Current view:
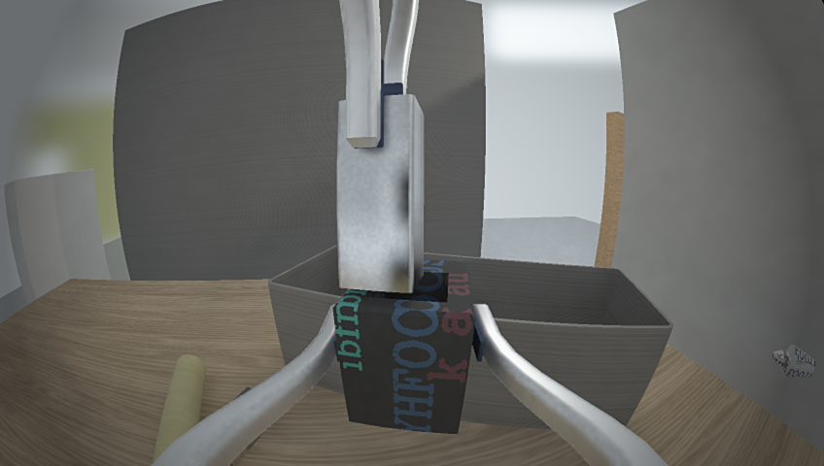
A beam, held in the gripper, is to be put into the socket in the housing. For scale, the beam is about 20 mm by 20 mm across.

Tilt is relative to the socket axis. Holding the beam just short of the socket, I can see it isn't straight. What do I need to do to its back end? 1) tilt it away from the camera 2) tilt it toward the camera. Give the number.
2
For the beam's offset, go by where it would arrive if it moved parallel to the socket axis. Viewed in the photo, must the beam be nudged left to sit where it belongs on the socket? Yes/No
No
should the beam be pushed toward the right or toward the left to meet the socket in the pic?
toward the right
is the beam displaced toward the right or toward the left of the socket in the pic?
toward the left
